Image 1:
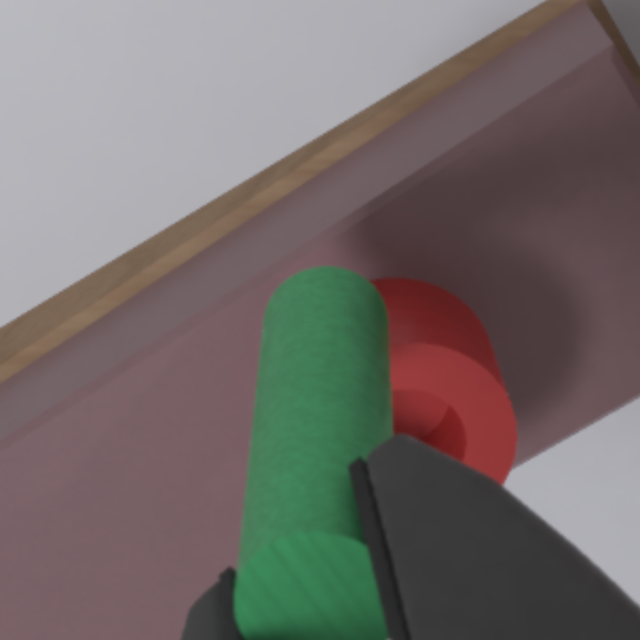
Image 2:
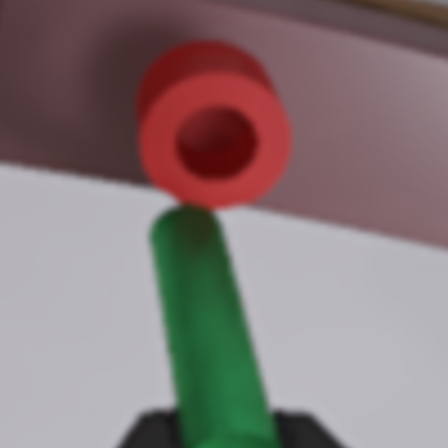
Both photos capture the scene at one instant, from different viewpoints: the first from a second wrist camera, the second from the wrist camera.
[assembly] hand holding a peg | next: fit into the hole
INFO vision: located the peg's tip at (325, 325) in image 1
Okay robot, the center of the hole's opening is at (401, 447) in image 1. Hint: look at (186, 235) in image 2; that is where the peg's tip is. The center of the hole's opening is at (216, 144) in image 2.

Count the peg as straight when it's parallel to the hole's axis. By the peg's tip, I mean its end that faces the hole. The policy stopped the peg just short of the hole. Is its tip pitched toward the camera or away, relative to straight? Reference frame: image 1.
Its tip is pitched away from the camera.
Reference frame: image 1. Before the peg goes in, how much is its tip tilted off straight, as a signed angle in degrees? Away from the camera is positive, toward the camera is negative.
+2°
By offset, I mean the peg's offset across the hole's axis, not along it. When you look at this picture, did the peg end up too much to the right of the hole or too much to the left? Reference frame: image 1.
left
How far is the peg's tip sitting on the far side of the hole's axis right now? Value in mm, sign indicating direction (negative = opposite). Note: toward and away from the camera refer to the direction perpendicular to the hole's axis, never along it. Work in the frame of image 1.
-13.1
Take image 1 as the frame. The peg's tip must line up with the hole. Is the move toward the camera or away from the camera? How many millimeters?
13.1 mm away
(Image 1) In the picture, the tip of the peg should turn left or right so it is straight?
left
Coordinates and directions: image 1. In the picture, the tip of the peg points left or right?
right
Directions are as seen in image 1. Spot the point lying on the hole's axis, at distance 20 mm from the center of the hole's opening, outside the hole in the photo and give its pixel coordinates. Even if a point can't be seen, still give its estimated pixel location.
(426, 565)
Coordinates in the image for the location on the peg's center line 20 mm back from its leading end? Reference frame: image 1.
(322, 428)
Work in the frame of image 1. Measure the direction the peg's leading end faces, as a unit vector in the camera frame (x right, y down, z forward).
[0.13, -0.52, 0.84]
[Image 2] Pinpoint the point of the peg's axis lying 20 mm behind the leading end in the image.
(205, 322)
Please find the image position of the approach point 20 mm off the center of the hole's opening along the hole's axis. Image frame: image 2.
(235, 212)
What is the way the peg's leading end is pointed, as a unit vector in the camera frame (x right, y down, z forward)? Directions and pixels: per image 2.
[-0.04, -0.70, 0.72]
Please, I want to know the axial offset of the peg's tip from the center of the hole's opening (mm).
0.6
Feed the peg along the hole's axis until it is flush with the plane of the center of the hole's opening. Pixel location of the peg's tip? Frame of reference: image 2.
(186, 233)
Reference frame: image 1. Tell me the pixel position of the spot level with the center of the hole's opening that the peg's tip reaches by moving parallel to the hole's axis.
(325, 322)
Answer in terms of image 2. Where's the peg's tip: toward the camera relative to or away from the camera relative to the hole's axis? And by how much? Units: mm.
12.2 mm away
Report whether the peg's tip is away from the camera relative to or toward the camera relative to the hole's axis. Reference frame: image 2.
Away
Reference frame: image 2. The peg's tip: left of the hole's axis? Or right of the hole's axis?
Left
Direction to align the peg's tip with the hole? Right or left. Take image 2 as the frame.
Right
